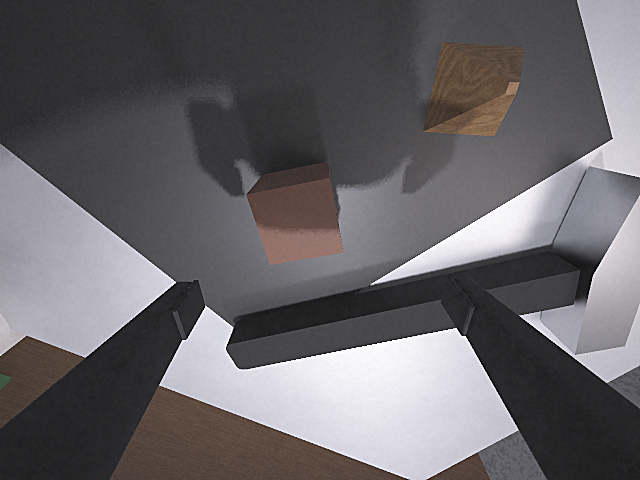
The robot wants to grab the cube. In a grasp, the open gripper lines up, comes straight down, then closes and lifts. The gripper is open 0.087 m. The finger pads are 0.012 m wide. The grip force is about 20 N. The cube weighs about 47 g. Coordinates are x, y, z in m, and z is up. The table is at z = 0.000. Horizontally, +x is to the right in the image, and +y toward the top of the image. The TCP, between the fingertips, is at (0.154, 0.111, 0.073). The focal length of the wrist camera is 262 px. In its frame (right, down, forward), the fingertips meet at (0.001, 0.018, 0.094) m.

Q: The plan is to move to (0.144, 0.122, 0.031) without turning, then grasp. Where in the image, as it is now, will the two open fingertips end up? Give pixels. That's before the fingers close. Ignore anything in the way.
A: (211, 221) and (391, 218)

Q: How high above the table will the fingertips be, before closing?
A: 0.031 m

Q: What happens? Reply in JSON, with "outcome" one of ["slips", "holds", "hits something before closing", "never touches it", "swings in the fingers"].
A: {"outcome": "holds"}
